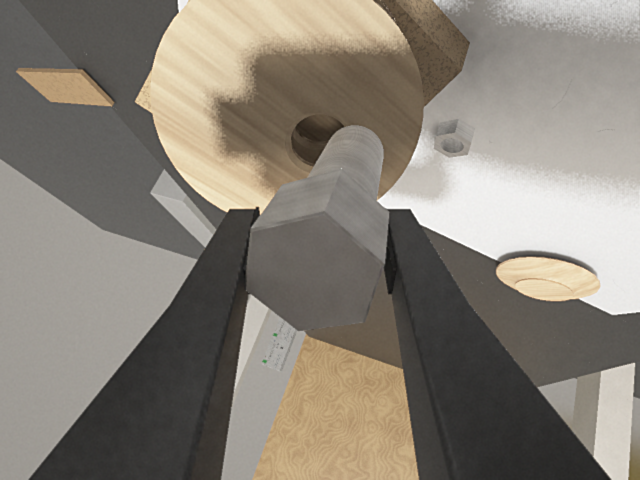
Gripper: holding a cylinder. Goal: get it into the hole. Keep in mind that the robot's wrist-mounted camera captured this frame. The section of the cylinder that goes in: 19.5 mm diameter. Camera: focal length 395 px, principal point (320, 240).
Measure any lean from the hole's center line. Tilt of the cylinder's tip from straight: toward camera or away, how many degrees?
Away, 13°
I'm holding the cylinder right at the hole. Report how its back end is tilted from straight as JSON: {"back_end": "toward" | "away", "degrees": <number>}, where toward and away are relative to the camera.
{"back_end": "toward", "degrees": 13}
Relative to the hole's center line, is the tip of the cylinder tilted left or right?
right
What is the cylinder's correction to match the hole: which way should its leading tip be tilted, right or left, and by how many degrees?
Left, 10 degrees
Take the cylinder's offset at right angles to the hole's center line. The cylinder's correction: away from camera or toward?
Away from the camera.
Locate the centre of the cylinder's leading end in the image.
(354, 154)
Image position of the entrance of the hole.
(319, 144)
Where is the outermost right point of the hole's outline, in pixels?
(349, 142)
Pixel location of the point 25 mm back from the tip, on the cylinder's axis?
(344, 181)
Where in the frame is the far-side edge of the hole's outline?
(322, 169)
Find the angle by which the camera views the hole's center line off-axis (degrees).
29
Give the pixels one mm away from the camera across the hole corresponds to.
2.4
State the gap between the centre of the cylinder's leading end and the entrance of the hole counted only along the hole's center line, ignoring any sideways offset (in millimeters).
15.0
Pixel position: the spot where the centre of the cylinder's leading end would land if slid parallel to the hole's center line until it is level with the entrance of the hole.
(352, 133)
